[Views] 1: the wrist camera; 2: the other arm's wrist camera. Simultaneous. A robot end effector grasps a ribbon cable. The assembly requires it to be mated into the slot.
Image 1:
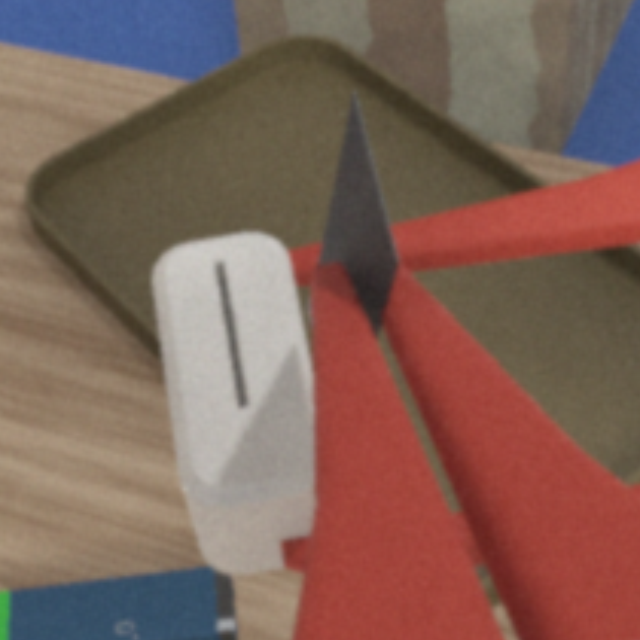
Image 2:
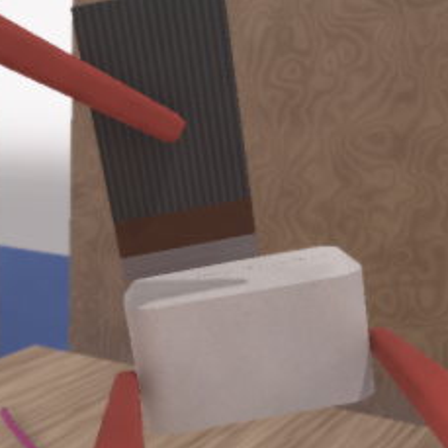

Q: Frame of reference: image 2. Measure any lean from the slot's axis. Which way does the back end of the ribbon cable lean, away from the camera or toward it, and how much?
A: Toward the camera, 9 degrees.
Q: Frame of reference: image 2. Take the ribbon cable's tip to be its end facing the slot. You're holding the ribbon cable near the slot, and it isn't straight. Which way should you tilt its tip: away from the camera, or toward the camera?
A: toward
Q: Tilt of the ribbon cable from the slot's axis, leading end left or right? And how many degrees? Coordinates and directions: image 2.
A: 0 degrees
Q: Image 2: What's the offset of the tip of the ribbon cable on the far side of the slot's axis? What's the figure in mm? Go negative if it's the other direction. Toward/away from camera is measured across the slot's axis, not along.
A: -11.6
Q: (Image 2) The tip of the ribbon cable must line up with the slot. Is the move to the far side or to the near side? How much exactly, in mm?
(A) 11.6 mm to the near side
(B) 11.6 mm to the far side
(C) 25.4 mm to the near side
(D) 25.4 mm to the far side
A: B
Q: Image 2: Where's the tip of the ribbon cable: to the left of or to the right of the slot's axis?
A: left
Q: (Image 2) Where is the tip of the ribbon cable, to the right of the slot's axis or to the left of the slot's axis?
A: left
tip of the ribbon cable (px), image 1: x=324, y=382
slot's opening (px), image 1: x=230, y=331
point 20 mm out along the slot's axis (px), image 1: x=215, y=245
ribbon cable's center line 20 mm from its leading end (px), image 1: x=346, y=294
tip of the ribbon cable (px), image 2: x=192, y=268
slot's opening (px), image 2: x=258, y=265
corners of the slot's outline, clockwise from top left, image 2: x=193, y=276, x=322, y=254, x=324, y=255, x=194, y=277
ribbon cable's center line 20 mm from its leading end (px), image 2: x=171, y=147
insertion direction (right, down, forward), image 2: [0.16, 0.94, 0.30]
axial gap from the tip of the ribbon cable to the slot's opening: 3.7 mm
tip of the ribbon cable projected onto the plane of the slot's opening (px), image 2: x=195, y=290
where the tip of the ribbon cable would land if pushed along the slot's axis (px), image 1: x=326, y=396
